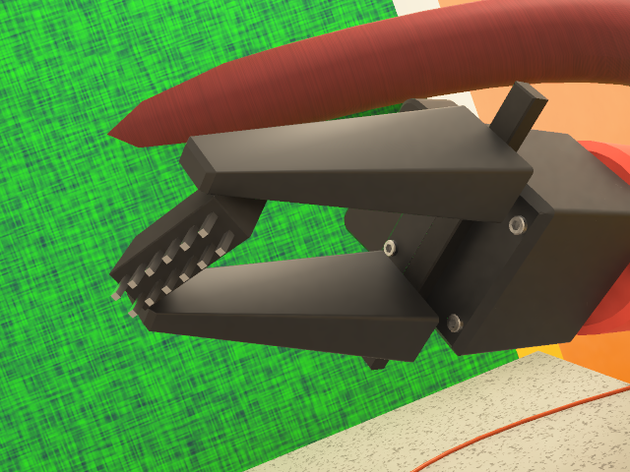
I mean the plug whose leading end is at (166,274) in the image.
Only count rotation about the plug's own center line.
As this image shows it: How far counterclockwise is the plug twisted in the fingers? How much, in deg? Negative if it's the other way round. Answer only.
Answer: -26
